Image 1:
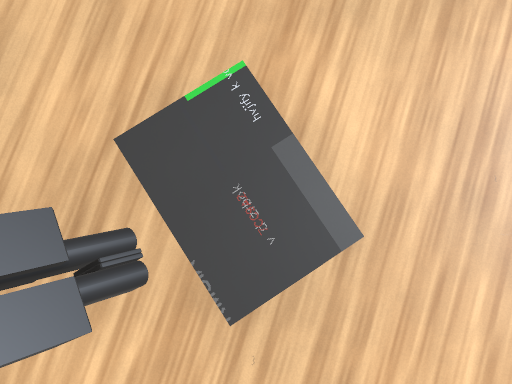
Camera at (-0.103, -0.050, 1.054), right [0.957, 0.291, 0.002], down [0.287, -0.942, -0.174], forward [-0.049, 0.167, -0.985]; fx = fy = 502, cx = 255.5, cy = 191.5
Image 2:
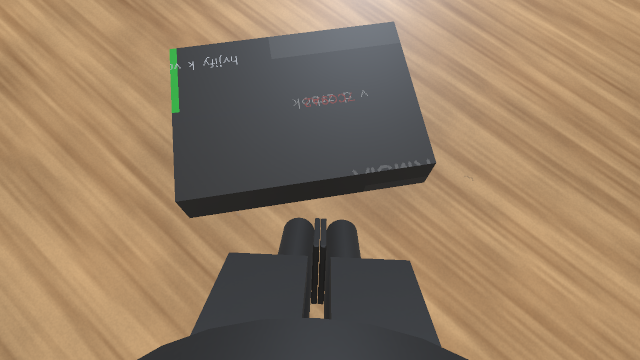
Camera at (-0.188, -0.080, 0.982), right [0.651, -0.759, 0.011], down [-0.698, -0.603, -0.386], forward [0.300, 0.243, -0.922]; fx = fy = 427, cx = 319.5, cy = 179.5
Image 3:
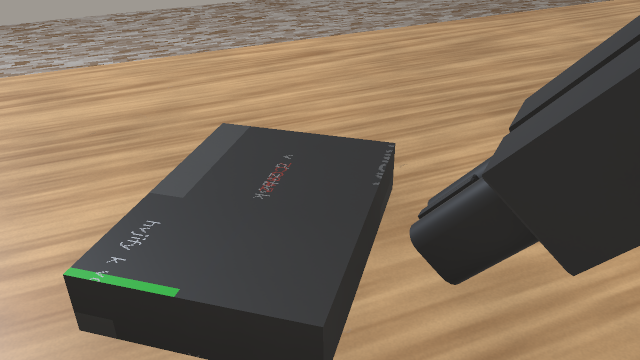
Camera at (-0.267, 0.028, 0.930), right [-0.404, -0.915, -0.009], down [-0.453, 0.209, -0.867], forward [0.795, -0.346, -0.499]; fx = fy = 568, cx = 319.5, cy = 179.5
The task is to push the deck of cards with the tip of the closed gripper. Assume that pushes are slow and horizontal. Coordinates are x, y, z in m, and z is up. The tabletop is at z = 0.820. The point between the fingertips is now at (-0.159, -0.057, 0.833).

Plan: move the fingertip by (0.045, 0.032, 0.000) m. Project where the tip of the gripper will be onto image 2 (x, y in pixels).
(333, 112)

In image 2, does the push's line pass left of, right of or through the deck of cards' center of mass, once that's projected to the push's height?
Right of it

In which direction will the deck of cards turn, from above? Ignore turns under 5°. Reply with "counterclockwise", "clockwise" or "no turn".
counterclockwise
